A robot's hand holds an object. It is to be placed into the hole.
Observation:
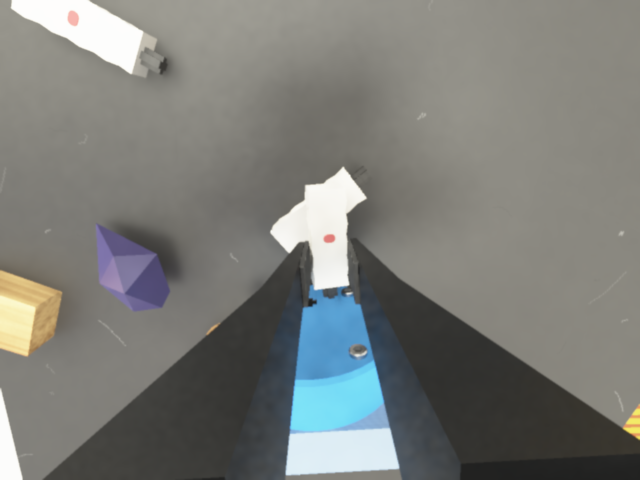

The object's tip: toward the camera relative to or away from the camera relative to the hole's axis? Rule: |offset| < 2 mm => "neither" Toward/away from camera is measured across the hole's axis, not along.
Away

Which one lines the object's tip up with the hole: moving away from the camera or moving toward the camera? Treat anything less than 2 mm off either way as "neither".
Toward

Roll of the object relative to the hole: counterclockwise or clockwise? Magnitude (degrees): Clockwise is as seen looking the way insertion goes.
Unclear from this view: somewhere between 10 degrees clockwise and 22 degrees counterclockwise. A closer look or another angle would help.

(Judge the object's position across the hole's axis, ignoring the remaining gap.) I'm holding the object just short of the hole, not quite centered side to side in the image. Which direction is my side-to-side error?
Rightward.

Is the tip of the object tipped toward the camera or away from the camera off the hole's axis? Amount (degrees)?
Away, 3 degrees

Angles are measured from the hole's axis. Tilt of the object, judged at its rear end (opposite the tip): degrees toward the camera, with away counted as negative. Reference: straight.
3°

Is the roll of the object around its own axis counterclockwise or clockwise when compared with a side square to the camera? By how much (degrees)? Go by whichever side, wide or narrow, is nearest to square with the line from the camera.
Unclear from this view: probably between 17 degrees clockwise and 14 degrees counterclockwise. A closer look or another angle would help.

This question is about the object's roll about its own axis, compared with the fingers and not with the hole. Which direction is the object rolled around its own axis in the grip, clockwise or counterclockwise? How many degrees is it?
Can't tell exactly from this view: probably between 19 degrees clockwise and 13 degrees counterclockwise. I'd look again from closer, or from another side.

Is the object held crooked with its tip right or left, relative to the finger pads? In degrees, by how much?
Left, 1 degree
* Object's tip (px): (330, 295)
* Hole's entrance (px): (308, 302)
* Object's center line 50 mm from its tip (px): (325, 194)
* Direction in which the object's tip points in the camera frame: [0.05, 0.91, 0.41]

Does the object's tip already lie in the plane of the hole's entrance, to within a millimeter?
Yes
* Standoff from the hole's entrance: 0.3 mm
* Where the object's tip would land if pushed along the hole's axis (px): (330, 295)
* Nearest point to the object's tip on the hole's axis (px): (308, 301)
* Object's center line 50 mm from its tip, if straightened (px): (323, 192)
